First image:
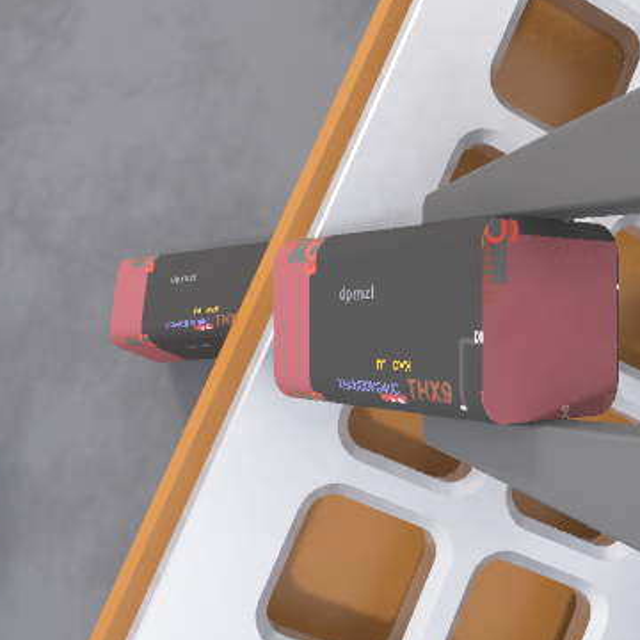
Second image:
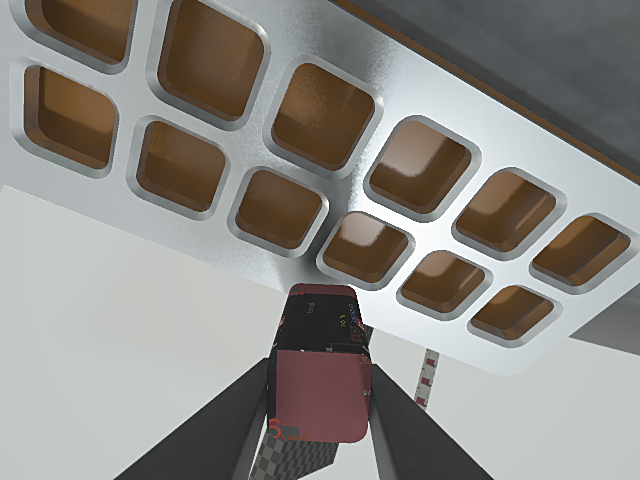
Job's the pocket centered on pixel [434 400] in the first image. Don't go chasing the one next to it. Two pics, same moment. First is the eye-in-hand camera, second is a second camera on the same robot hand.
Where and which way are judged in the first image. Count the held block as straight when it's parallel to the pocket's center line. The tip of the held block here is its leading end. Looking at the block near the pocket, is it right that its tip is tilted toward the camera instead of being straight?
Yes
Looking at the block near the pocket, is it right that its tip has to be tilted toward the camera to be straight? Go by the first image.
No
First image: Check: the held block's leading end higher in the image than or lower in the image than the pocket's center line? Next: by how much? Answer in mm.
higher, 9.5 mm
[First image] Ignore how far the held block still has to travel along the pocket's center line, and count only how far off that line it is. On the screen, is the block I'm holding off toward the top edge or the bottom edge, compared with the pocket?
top
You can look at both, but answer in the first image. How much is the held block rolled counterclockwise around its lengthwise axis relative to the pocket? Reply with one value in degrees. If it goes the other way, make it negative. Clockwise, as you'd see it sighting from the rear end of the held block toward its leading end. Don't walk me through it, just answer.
+24
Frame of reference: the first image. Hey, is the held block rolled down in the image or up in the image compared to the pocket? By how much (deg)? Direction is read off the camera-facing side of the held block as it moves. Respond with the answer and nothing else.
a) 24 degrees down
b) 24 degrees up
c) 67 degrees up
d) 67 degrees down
a
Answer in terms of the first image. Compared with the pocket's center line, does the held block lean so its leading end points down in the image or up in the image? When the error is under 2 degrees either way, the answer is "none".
down
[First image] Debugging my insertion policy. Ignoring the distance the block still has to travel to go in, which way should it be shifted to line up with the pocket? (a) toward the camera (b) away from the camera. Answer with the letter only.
b
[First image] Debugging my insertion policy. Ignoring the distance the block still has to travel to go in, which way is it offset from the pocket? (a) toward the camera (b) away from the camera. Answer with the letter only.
a
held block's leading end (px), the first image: (340, 318)
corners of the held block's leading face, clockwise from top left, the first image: (273, 238), (400, 246), (400, 391), (273, 399)
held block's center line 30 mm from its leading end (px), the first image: (492, 319)
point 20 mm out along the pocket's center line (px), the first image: (483, 412)
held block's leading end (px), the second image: (321, 315)
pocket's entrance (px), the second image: (364, 253)
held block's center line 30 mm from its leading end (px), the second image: (319, 370)
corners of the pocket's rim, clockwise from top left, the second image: (350, 211), (414, 241), (377, 290), (317, 265)
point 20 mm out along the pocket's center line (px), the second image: (370, 298)
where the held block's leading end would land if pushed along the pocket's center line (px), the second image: (322, 293)
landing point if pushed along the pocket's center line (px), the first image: (323, 318)
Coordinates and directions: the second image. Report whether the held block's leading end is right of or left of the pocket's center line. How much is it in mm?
left, 13.9 mm
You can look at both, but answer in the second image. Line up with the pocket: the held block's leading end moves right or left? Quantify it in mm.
right, 13.9 mm
